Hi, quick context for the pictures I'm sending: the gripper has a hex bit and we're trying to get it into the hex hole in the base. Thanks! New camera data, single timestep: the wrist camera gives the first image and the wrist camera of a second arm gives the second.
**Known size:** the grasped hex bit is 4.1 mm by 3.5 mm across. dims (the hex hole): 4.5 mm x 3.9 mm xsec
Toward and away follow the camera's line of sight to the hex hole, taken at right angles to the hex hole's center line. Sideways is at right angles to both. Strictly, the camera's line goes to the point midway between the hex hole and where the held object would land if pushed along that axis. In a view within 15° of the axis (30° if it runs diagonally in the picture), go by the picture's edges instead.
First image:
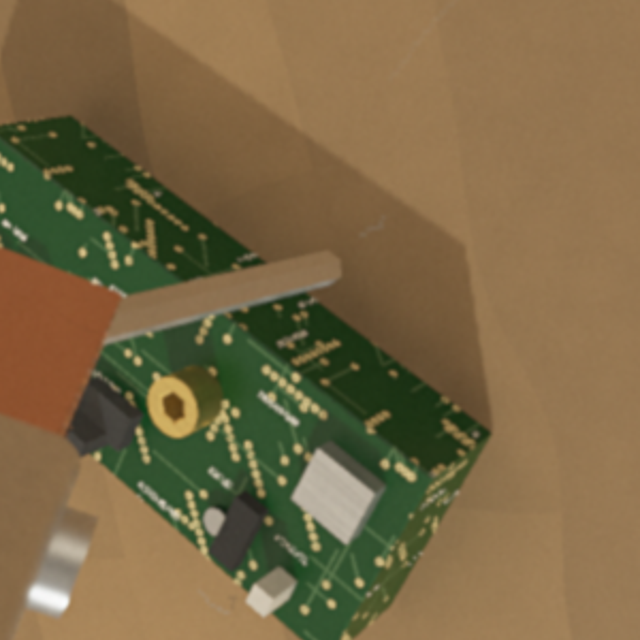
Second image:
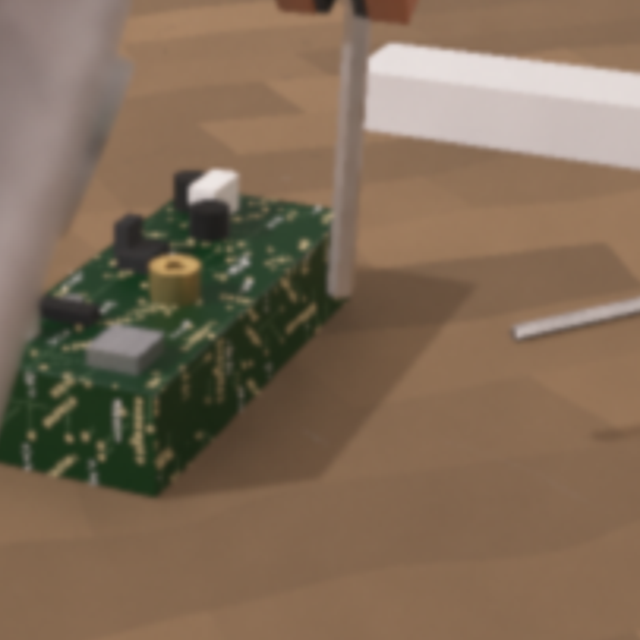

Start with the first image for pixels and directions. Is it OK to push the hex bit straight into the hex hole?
No. Swing the hex bit's tail end 4.1 degrees down in the image and 3.0 degrees closer to the camera, pivoting on its tip. Move the hex bit 0.9 cm down in the image and 3.8 cm farther from the camera. Then slide it straight in.
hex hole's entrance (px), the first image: [172, 407]
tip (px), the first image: [329, 267]
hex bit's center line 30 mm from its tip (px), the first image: [145, 312]
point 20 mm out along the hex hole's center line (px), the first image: [68, 454]
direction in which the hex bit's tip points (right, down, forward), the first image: [0.55, -0.12, 0.82]
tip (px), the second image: [340, 294]
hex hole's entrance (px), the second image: [174, 265]
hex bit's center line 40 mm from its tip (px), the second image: [356, 33]
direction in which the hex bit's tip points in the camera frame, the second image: [-0.03, 0.91, 0.41]
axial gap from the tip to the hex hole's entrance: 0.7 cm
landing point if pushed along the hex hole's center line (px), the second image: [339, 333]
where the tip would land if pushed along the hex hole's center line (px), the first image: [358, 256]

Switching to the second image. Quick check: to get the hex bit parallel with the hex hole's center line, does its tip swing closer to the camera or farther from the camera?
farther

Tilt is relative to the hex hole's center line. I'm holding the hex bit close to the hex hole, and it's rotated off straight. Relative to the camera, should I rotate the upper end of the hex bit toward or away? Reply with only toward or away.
toward
